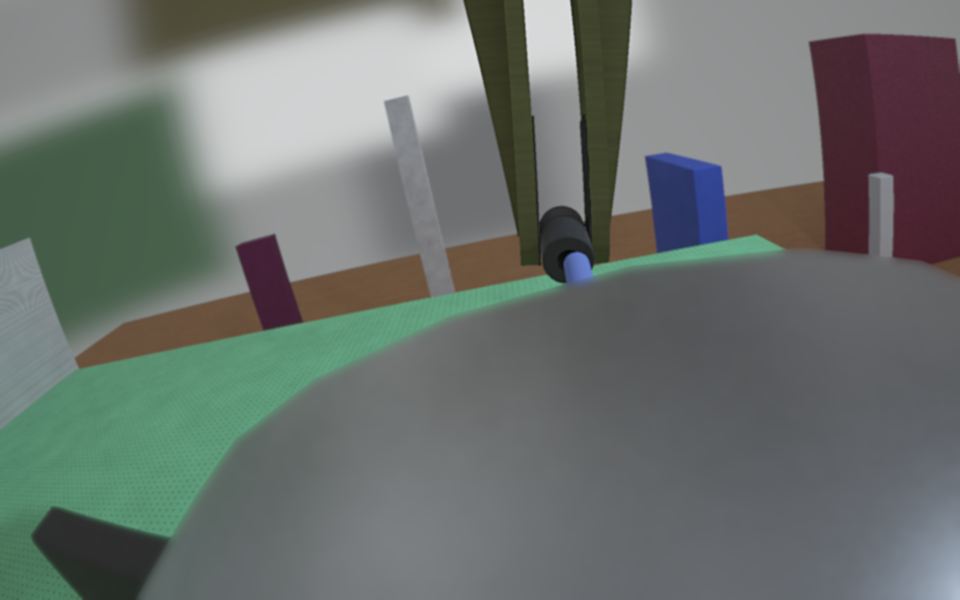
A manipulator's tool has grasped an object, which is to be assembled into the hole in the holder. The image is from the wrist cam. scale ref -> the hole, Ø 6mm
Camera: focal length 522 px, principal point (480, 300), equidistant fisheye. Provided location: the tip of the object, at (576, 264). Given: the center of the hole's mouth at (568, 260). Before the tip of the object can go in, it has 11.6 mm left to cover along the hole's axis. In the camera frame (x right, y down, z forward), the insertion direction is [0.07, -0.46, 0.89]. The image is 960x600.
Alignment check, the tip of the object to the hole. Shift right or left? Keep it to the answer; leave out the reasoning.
Left
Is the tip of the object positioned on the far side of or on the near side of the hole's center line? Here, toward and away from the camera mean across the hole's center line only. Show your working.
Tip at (576, 264), hole at (568, 260)
Gap along the axis ≈ 11.6 mm
Pushed straight in, it lands at (571, 245)
Its miss has a component of 14.0 px to the near side
Scale that way ≈ 3.72 px/mm
Offset = 14.0 / 3.72 = 3.8 mm
Final answer: Near side
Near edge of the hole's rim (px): (566, 249)
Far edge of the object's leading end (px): (578, 275)
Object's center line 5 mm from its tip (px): (578, 273)
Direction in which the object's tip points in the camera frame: [0.07, -0.46, 0.89]
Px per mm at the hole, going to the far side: 3.7
